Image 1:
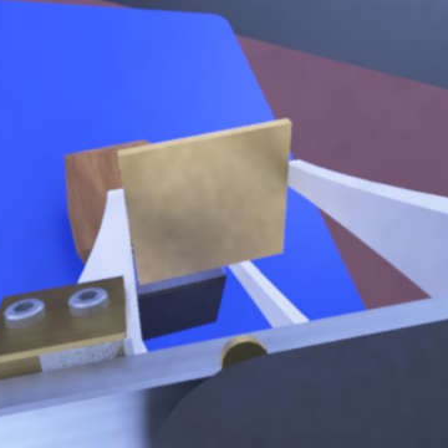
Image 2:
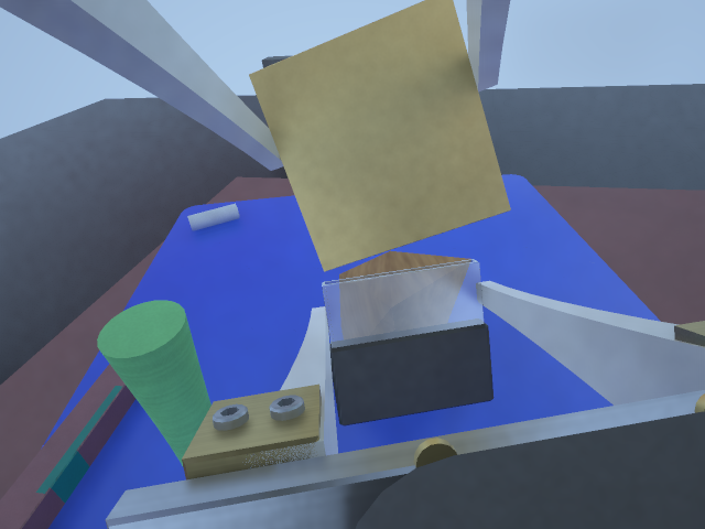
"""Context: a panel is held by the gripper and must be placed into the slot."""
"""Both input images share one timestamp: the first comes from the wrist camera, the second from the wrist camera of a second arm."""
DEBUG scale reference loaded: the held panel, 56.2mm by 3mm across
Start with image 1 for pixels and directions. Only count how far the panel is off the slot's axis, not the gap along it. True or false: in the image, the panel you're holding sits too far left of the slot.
False
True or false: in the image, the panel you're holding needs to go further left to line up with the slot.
True
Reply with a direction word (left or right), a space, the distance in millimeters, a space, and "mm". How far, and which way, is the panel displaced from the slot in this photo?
right 17.2 mm
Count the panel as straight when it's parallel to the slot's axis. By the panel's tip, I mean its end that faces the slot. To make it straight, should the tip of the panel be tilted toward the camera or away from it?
The tip should be tilted 6° toward the camera.
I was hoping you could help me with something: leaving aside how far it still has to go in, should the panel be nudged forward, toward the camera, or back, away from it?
back
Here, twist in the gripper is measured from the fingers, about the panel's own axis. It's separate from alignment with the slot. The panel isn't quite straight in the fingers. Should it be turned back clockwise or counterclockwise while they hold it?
It should be turned back clockwise, 3 degrees.
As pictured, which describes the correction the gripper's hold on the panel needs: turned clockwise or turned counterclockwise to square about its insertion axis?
It needs to be turned clockwise.
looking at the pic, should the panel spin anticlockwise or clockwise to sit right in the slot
anticlockwise
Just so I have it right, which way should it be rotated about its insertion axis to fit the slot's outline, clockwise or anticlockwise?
Anticlockwise
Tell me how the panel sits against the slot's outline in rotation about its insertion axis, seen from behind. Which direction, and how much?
Clockwise, 10 degrees
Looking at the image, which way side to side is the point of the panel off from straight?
Right
